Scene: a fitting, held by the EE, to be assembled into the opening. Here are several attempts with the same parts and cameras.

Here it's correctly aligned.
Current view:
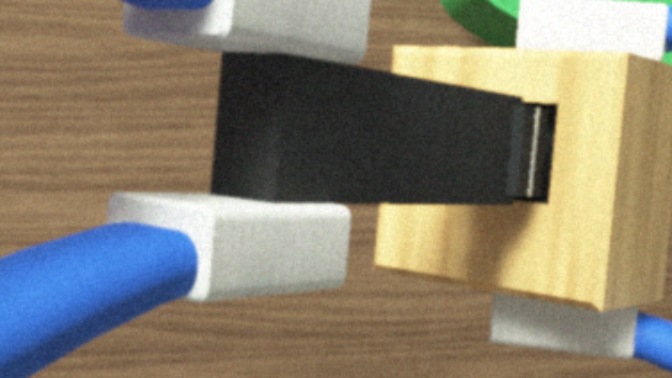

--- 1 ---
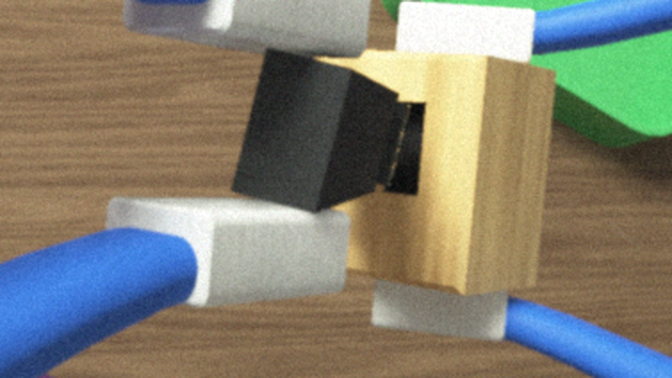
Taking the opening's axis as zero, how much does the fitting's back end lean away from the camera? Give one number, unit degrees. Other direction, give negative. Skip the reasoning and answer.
-28

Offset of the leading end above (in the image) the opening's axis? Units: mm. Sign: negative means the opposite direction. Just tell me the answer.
+2

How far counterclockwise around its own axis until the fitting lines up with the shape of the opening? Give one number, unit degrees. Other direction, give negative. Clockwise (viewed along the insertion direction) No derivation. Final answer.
+9
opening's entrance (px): (383, 145)
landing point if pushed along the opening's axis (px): (377, 136)

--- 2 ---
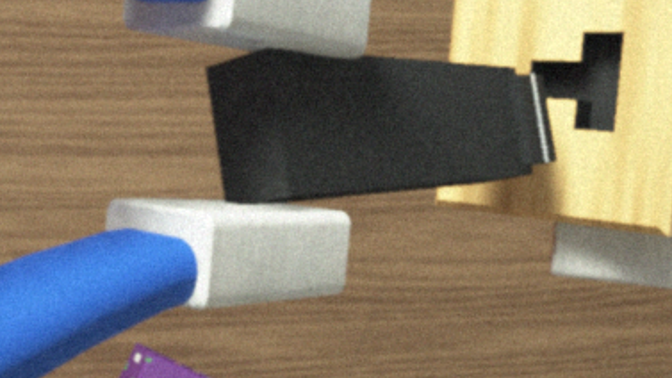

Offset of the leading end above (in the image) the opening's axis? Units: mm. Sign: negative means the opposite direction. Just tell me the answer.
-10

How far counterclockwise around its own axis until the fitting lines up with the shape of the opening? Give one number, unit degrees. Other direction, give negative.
-14
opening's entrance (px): (573, 80)
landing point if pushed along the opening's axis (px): (538, 129)

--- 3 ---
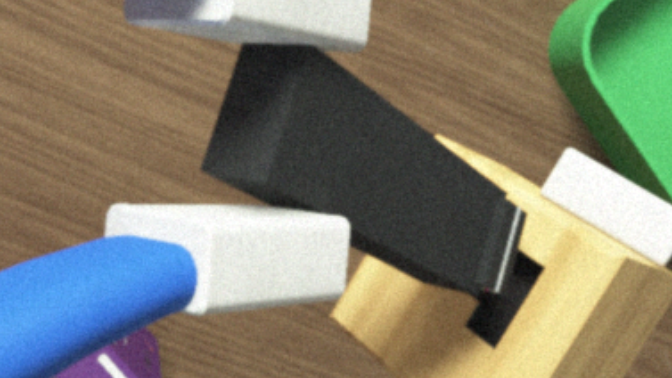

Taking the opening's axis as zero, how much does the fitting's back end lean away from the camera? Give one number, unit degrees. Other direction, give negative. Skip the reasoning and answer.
-4

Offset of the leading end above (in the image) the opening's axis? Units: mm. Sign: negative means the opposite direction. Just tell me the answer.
+6

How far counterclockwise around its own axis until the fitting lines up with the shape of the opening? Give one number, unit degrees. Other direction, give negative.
-21
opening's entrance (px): (485, 282)
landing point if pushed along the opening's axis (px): (502, 255)

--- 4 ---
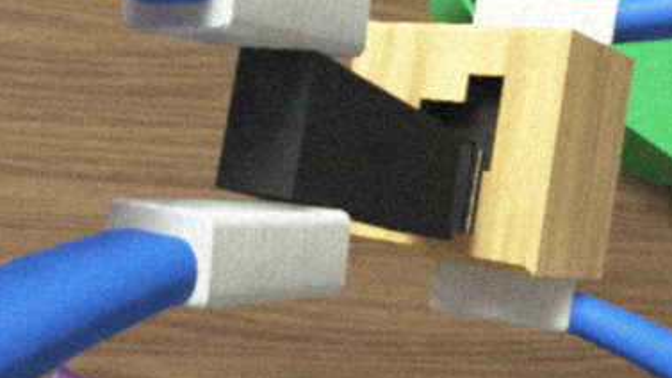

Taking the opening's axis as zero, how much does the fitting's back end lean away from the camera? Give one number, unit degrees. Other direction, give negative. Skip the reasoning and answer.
-13

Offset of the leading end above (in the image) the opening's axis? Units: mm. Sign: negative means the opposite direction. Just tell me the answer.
-13

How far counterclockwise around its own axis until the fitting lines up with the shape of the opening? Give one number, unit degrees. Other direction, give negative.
-1
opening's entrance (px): (456, 119)
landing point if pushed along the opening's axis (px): (448, 191)

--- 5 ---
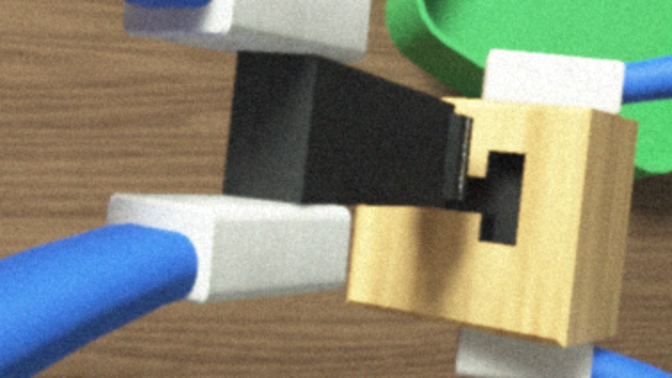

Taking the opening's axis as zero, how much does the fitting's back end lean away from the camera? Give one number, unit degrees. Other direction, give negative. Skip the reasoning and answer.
-11

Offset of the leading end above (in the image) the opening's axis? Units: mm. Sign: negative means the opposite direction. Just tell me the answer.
+7

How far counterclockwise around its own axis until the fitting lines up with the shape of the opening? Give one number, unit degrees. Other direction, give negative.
0
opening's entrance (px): (478, 195)
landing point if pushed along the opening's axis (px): (456, 158)

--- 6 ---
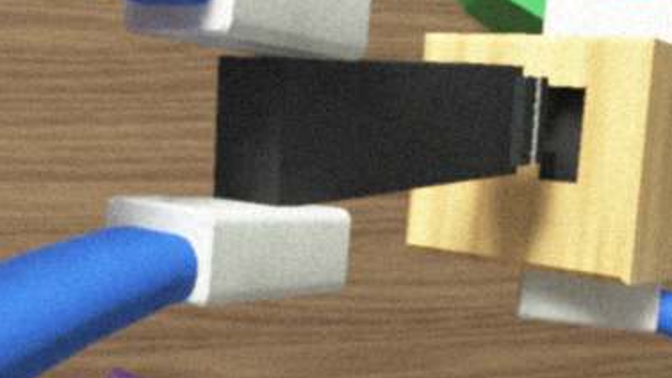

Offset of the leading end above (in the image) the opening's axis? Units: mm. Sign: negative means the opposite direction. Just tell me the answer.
+2

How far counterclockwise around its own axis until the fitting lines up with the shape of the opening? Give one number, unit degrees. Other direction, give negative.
+1
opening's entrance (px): (537, 132)
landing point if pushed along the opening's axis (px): (538, 120)

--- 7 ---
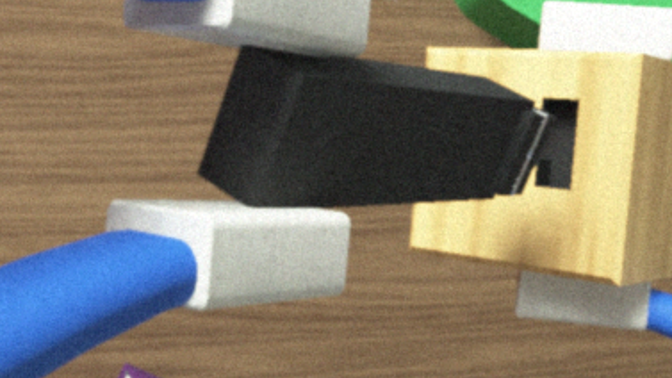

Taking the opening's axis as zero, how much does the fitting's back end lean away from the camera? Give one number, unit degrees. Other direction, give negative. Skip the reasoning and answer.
0

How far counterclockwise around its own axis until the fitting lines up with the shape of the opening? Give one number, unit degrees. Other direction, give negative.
+21
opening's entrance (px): (533, 141)
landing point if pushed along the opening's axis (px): (557, 143)
